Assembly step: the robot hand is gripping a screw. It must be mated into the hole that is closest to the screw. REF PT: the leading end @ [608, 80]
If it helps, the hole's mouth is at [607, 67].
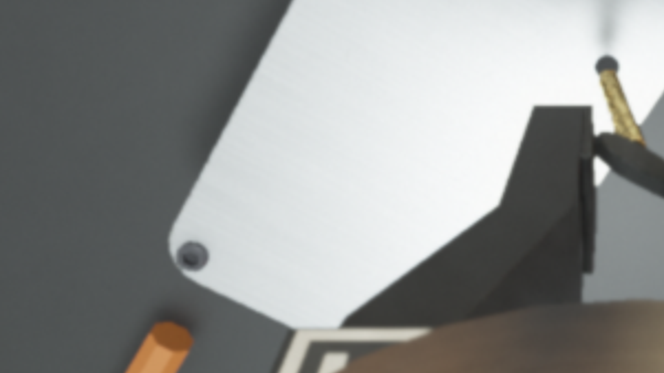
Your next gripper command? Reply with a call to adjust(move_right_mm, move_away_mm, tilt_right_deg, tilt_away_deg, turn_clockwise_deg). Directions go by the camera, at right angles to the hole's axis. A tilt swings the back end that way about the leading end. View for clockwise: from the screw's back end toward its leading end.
adjust(-0.1, 0.4, -6, -1, 0)
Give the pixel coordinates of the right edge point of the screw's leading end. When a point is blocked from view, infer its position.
[620, 79]
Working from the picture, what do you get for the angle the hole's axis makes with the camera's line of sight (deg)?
20°
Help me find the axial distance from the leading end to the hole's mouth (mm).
7.7 mm
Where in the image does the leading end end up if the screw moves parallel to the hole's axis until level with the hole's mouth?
[607, 65]
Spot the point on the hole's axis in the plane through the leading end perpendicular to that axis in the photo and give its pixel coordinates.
[608, 82]
